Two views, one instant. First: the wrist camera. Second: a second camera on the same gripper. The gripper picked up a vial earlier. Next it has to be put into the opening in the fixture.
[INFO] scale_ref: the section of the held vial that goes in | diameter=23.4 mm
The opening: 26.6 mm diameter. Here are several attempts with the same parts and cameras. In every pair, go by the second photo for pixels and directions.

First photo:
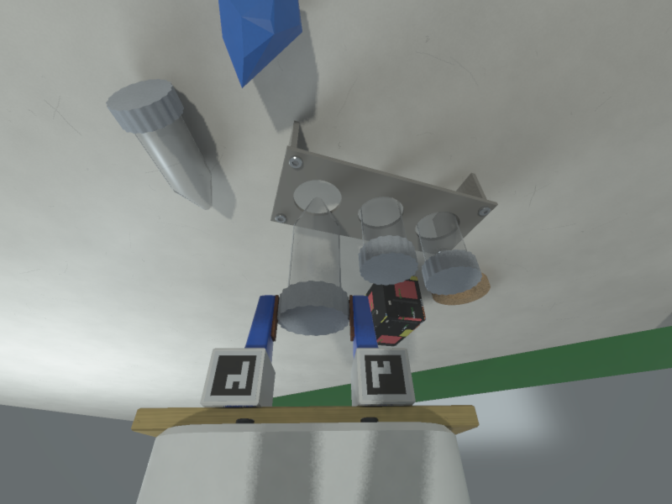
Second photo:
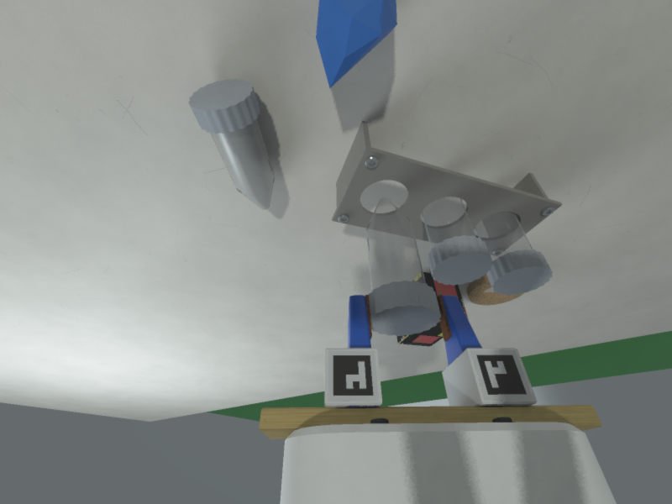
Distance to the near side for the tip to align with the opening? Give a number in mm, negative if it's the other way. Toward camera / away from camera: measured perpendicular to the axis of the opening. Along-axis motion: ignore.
0.0
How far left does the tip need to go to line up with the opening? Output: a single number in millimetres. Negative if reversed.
0.0
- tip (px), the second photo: (384, 201)
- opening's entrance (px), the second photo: (384, 199)
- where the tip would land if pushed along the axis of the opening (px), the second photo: (384, 199)
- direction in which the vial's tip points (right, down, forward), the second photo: [-0.01, -0.80, 0.60]
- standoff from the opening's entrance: 1.5 mm

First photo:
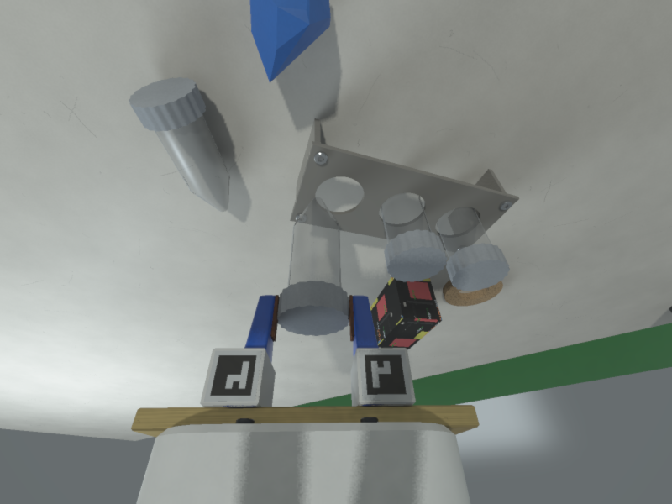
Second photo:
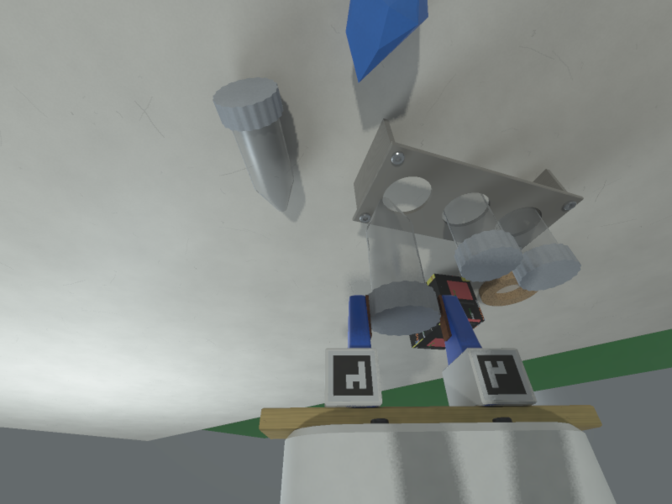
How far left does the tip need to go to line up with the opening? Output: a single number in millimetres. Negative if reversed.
-12.2
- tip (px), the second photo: (384, 201)
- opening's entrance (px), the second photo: (407, 196)
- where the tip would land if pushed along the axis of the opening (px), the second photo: (384, 200)
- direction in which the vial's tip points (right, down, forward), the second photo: [-0.01, -0.80, 0.60]
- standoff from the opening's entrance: 0.3 mm

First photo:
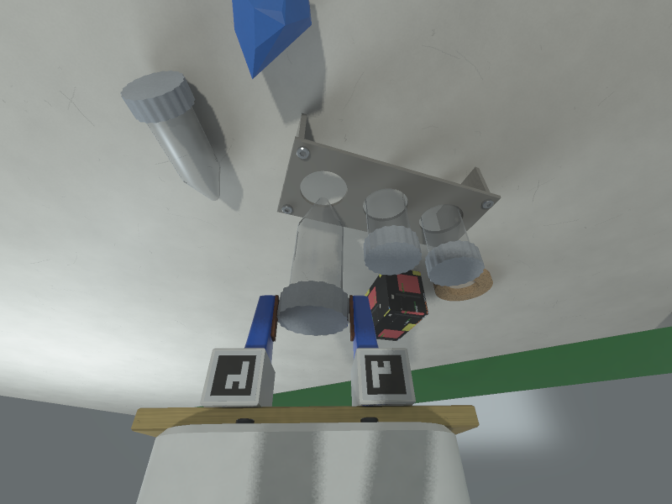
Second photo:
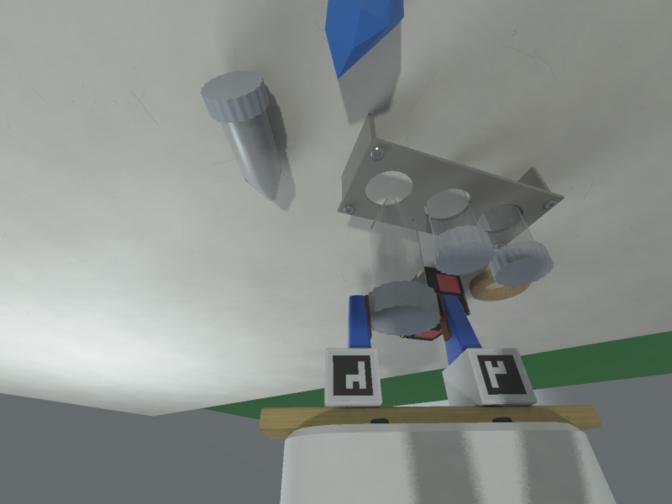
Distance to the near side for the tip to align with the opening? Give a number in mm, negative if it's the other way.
0.7
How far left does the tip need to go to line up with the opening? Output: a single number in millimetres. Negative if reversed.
-0.2
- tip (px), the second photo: (390, 201)
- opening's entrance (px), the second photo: (388, 190)
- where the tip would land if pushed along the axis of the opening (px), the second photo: (388, 191)
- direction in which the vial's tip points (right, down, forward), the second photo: [0.03, -0.80, 0.61]
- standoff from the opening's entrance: 8.0 mm
